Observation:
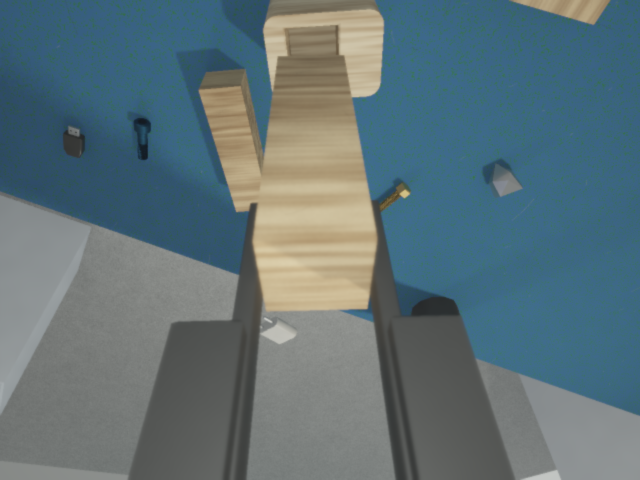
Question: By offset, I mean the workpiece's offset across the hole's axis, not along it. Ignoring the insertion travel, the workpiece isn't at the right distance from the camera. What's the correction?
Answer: Move it farther from the camera.
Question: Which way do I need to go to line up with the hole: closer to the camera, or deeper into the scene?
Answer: Deeper into the scene.
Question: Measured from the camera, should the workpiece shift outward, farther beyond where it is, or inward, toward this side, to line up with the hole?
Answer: Outward
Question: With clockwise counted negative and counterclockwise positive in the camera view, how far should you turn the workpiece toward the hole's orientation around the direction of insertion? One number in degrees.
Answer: +3°
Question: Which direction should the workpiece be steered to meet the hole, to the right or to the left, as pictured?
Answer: It should be steered to the right.
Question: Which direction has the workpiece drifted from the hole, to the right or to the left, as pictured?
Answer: It has drifted to the left.
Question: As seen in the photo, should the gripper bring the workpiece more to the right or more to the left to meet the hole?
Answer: It should bring it more to the right.
